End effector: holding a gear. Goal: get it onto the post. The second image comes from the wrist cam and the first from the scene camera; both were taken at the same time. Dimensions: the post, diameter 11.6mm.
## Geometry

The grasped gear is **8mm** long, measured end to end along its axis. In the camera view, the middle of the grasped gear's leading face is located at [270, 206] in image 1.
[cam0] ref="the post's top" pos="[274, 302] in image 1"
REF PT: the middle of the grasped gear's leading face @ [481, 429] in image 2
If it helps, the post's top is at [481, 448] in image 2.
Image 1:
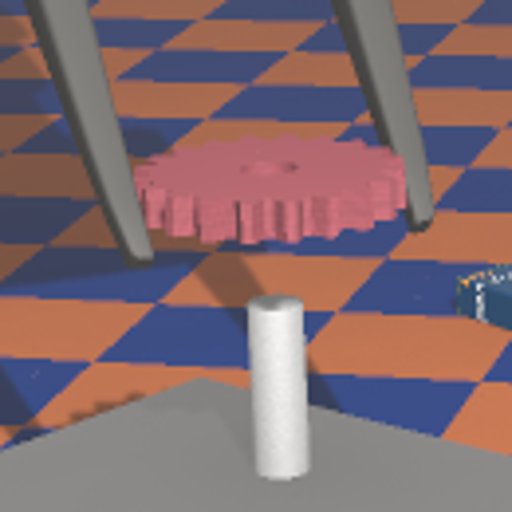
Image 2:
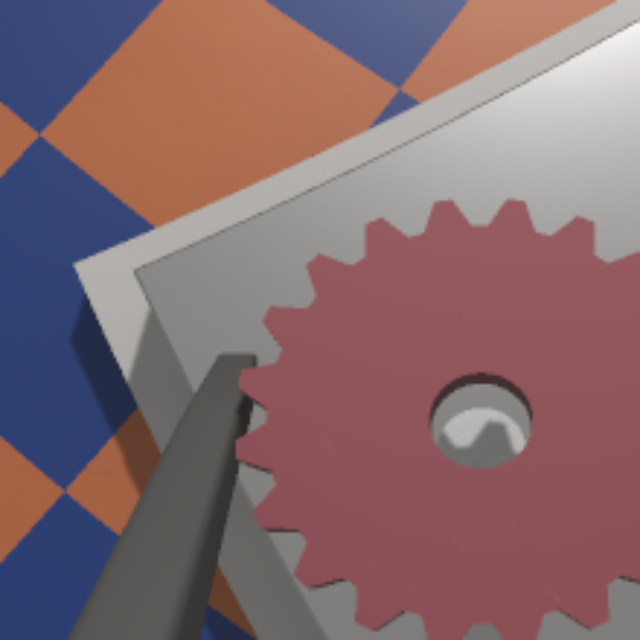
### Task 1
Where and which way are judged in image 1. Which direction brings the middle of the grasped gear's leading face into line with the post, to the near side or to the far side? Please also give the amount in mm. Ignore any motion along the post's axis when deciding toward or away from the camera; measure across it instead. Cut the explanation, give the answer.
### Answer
near side, 0.1 mm

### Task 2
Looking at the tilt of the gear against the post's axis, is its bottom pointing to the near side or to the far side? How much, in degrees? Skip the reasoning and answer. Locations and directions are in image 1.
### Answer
0°
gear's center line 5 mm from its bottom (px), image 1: [269, 182]
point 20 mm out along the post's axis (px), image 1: [270, 209]
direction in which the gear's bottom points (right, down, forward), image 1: [0.05, 0.98, 0.18]
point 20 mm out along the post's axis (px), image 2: [481, 429]
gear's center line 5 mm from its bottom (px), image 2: [481, 424]
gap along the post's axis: 20.5 mm
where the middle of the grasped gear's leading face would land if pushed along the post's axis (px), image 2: [481, 448]
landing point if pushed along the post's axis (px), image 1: [274, 302]

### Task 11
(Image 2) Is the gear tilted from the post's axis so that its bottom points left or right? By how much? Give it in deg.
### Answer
0°
